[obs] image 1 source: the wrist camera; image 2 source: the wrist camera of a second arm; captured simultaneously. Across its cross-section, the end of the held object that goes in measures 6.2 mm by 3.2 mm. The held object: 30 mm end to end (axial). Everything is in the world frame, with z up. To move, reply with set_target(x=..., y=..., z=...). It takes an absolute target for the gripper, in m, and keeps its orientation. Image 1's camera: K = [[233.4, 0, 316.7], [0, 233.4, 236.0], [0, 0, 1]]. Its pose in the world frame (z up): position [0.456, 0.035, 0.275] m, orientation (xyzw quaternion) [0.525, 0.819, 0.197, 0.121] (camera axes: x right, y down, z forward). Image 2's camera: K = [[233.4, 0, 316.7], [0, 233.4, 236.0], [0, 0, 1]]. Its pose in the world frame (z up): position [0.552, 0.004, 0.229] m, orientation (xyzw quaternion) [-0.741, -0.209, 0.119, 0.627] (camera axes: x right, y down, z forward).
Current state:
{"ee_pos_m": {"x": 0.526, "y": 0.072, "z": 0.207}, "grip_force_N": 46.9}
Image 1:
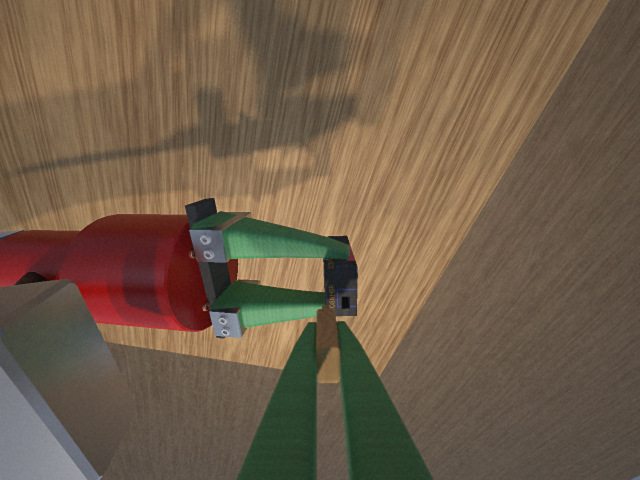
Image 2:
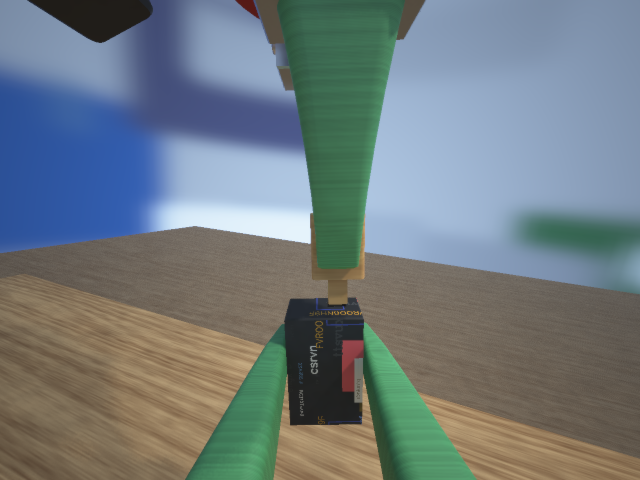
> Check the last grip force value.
46.9 N

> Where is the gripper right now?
{"x": 0.526, "y": 0.072, "z": 0.207}

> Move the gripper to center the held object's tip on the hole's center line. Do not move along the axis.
set_target(x=0.522, y=0.081, z=0.207)

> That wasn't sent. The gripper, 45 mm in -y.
set_target(x=0.526, y=0.027, z=0.207)
